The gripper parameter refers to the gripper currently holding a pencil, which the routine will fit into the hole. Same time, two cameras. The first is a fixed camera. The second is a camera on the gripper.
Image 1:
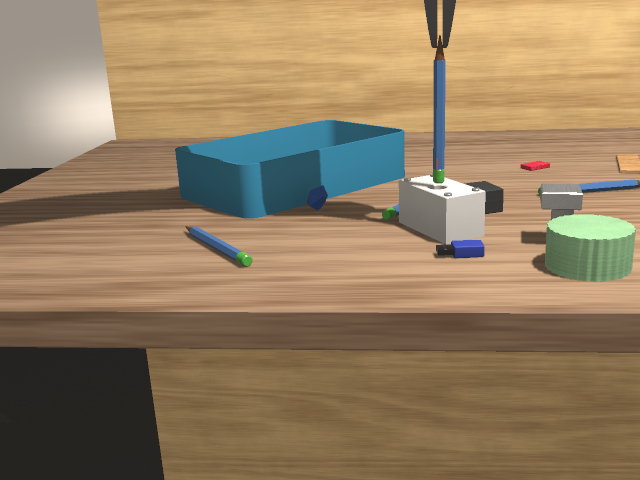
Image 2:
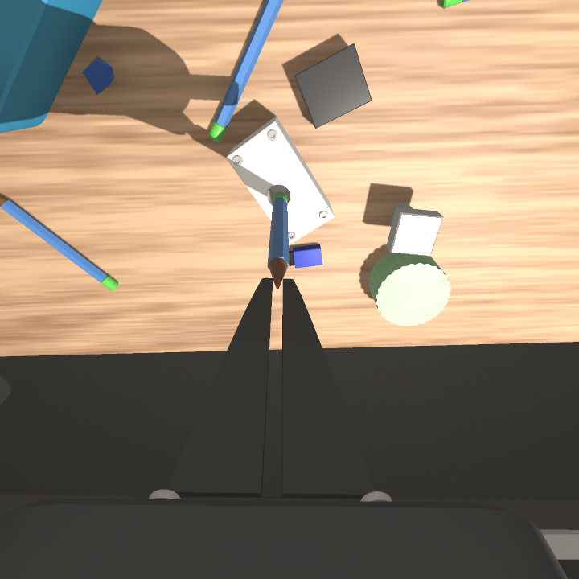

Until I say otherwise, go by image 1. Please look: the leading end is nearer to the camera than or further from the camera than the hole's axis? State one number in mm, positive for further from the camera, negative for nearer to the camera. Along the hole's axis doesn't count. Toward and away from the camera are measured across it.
0

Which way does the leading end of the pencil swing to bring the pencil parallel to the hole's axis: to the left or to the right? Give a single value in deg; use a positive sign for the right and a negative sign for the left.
0
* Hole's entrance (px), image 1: [437, 186]
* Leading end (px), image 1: [438, 182]
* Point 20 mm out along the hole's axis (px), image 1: [437, 163]
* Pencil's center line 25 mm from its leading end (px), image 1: [438, 152]
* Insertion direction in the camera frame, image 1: [0.04, 0.94, 0.33]
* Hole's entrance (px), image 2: [278, 196]
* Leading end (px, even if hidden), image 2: [280, 198]
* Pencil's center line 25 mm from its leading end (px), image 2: [279, 210]
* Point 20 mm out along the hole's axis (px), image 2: [278, 205]
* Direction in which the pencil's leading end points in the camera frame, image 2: [-0.01, -0.51, 0.86]
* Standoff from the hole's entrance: 4 mm
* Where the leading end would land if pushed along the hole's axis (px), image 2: [280, 196]
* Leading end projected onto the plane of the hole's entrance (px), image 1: [438, 186]
